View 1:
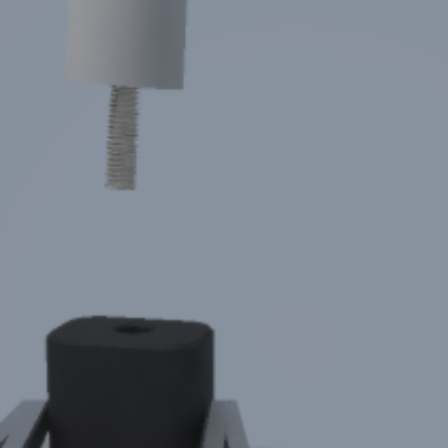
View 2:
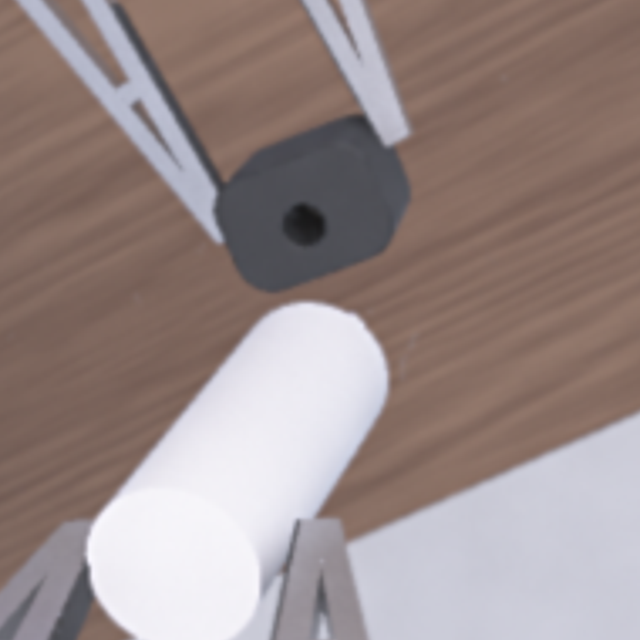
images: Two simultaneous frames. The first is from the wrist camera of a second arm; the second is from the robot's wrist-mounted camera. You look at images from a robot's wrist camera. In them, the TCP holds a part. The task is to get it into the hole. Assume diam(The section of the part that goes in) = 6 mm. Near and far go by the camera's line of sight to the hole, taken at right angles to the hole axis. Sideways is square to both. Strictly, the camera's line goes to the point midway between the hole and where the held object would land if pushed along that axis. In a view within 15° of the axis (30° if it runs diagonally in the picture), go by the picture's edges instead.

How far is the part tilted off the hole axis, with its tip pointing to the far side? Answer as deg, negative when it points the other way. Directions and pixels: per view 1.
3
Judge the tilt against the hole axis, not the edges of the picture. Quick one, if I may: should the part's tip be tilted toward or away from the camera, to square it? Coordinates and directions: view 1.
Toward
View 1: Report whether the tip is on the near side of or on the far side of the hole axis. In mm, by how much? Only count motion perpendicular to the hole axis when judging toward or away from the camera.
14 mm to the far side
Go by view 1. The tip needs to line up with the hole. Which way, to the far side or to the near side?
Near side
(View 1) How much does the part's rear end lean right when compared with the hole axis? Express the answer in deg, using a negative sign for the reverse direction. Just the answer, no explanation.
3
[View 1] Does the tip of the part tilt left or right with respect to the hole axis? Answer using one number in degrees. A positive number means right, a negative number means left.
-3
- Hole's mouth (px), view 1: [135, 328]
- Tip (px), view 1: [120, 187]
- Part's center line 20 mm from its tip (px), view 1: [125, 76]
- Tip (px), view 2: [345, 330]
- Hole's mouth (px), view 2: [303, 226]
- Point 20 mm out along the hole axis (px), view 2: [278, 263]
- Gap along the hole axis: 24 mm
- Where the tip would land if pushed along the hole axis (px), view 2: [369, 282]
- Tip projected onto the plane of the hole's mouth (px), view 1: [122, 312]
